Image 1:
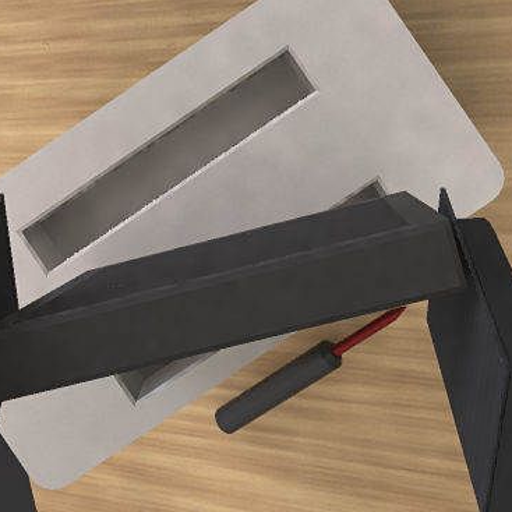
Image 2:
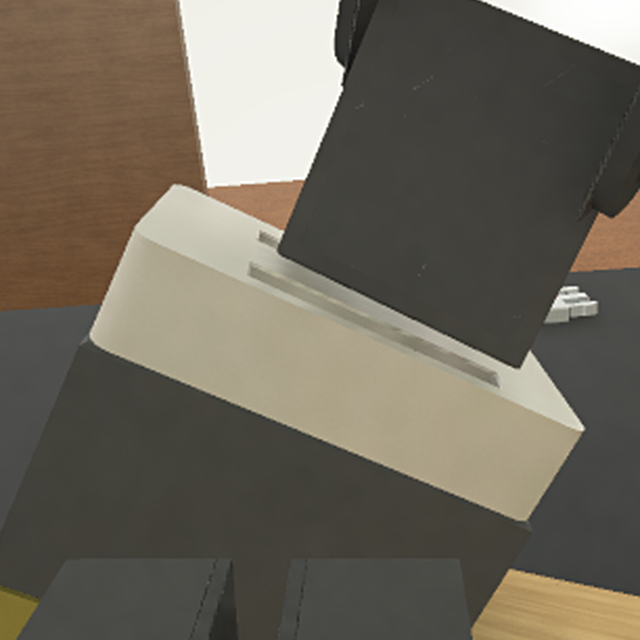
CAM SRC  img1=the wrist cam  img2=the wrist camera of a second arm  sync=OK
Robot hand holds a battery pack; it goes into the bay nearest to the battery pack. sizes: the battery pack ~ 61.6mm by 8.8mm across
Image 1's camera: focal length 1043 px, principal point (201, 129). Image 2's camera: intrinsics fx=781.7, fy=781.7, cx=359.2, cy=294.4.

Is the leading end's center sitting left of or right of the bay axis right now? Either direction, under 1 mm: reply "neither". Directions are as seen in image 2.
Right
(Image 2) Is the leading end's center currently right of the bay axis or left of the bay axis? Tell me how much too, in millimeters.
Right, 1.5 mm
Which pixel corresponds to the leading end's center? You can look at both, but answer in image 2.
(397, 308)
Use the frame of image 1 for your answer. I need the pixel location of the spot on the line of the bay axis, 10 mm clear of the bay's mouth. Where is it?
(256, 300)
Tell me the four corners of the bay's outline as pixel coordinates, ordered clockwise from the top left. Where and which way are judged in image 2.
(253, 263), (494, 372), (504, 389), (249, 275)
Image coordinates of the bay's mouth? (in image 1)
(255, 291)
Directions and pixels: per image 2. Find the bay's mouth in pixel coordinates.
(379, 326)
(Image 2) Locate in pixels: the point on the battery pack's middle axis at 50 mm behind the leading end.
(490, 104)
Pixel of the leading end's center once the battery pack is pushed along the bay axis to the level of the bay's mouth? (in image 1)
(249, 251)
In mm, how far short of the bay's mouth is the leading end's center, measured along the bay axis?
3.7 mm
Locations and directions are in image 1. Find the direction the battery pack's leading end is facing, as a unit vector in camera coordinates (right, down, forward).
[0.11, 0.01, 0.99]
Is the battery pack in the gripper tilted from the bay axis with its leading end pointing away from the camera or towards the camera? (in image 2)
Towards
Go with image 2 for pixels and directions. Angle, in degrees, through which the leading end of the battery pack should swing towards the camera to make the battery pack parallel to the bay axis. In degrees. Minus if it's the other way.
-2
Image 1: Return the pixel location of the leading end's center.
(249, 253)
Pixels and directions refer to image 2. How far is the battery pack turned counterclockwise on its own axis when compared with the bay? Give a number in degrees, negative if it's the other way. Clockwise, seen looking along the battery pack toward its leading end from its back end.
-20
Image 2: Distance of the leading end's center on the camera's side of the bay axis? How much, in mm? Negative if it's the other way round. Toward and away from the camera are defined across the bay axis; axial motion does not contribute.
-7.7
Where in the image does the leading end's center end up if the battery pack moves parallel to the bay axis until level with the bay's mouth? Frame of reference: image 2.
(389, 322)
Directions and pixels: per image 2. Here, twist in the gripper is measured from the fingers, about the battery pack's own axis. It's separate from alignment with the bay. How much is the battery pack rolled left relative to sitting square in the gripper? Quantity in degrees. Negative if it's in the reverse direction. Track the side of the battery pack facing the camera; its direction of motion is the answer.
-14
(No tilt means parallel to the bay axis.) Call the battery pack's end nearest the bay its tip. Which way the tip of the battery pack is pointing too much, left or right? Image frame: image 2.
It points too much to the right.
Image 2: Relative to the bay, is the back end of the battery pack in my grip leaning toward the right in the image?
No
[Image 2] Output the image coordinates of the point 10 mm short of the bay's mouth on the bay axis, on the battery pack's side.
(400, 288)
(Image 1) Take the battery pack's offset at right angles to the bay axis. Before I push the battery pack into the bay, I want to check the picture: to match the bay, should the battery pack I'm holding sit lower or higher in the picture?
lower
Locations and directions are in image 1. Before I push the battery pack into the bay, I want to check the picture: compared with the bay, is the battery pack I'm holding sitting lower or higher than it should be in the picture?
higher
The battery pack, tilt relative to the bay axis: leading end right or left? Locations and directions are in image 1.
Right
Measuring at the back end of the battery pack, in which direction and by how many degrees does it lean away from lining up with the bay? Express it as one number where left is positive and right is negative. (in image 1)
+4°
